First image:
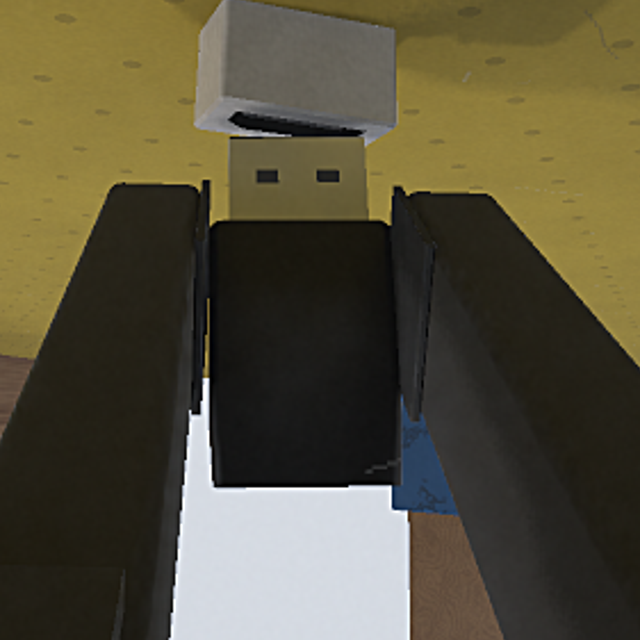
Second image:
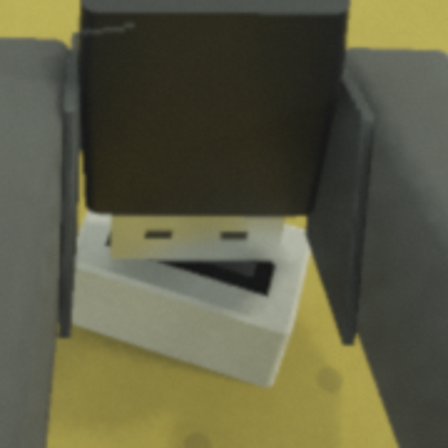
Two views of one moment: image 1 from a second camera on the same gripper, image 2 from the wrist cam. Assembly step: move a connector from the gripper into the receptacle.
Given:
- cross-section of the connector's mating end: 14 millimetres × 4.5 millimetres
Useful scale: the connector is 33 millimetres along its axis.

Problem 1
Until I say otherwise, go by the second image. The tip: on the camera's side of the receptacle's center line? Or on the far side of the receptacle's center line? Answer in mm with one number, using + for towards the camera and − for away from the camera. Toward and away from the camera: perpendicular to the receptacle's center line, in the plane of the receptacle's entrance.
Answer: 0.1
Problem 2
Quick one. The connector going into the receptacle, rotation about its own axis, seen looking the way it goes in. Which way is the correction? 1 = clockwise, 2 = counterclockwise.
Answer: 1
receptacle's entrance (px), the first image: (293, 128)
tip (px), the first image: (294, 142)
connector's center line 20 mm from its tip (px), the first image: (300, 337)
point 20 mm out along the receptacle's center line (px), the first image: (288, 320)
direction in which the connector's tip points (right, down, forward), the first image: [-0.01, -0.95, 0.32]
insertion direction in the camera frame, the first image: [0.05, -0.94, 0.34]
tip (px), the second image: (193, 237)
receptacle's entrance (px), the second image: (193, 246)
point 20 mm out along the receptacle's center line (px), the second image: (218, 111)
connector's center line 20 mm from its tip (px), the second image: (204, 96)
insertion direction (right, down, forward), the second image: [-0.05, 0.69, 0.72]
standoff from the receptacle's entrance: 1.6 mm
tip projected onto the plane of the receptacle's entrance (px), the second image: (191, 246)
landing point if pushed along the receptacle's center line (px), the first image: (295, 128)
